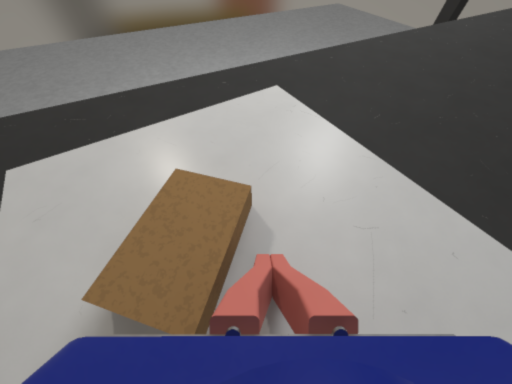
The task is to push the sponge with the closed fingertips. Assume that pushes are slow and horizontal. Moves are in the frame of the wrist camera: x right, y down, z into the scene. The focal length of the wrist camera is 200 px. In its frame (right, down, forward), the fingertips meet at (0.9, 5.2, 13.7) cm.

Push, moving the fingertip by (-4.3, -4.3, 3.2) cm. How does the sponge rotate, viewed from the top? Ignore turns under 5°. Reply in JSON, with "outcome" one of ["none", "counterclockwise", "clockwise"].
{"outcome": "counterclockwise"}

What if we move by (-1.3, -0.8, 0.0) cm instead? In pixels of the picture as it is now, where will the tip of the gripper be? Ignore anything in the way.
(251, 256)

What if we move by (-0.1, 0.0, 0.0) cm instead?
(268, 268)

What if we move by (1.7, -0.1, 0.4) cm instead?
(293, 264)
